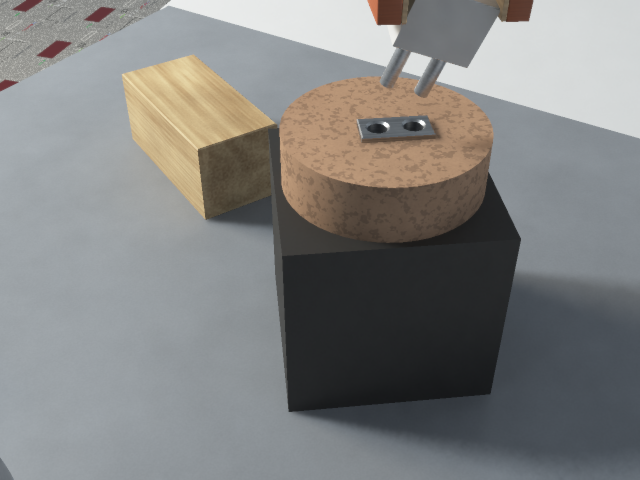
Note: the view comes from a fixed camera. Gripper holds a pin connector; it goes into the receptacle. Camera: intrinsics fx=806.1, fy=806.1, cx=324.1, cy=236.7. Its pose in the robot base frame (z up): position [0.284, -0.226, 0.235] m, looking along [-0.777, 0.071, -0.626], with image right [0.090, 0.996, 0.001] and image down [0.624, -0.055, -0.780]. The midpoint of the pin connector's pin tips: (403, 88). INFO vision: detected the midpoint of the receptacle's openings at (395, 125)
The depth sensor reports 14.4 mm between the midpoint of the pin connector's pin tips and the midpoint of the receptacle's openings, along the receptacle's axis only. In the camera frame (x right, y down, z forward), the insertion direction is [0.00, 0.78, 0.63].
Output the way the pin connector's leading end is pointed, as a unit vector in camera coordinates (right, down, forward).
[-0.36, 0.67, 0.65]

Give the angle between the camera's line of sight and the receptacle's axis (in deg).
59

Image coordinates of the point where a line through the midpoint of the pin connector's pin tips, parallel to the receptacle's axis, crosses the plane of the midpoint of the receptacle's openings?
(401, 128)

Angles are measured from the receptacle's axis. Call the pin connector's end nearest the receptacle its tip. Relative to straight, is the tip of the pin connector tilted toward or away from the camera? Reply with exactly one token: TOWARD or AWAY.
AWAY

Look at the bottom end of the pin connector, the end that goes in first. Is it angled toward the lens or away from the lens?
away

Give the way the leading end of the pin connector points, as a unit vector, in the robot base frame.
[-0.11, -0.35, -0.93]

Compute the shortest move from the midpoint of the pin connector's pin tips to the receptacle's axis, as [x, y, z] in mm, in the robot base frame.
[-1.5, -1.6, 0.0]

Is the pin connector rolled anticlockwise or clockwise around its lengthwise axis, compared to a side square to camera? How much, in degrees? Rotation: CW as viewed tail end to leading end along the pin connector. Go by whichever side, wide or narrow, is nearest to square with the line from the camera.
24° anticlockwise

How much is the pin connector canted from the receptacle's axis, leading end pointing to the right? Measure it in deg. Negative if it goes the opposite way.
-21

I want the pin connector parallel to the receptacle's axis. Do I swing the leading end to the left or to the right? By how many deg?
21° right

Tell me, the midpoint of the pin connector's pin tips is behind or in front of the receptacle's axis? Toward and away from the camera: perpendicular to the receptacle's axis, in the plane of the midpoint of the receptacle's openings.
In front

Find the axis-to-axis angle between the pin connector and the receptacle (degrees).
21
